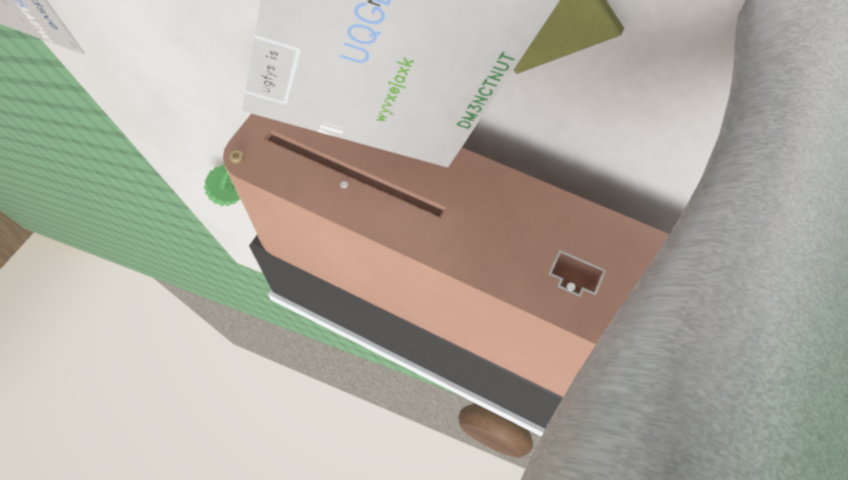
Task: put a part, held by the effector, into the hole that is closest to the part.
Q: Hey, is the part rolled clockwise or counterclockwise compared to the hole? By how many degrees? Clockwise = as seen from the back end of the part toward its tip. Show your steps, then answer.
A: Across its tip, its midline runs from (247, 111) to (442, 165)
Matched to the hole, that would run from (264, 84) to (433, 194)
So it's rolled about 23° counterclockwise
Final answer: 23° counterclockwise
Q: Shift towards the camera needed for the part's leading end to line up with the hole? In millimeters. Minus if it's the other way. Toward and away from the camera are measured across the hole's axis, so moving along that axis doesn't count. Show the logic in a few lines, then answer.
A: Tip at (349, 139), hole at (352, 172)
Gap along the axis ≈ 16.9 mm
Pushed straight in, it lands at (355, 176)
Its miss has a component of 3.9 px closer to the camera
Scale that way ≈ 2.99 px/mm
Offset = 3.9 / 2.99 = 1.3 mm
Final answer: -1.3
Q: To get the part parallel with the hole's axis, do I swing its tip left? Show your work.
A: Tip at (349, 139)
30 mm back along its center line: (384, 55)
If it were straight, that would be at (336, 53)
The difference has a component of 46.9 px right
At about 4.68 px/mm, that's 46.9 / 4.68 = 10.0 mm
Its back end leans asin(10.0 / 30) = 19° that way, so its tip points left
Final answer: No
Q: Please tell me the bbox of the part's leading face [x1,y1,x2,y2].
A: [247, 110, 442, 166]
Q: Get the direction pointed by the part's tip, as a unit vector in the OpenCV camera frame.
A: [-0.35, 0.47, 0.81]
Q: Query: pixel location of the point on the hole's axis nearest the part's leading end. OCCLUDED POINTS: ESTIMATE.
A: (346, 135)
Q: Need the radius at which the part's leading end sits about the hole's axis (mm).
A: 1.4
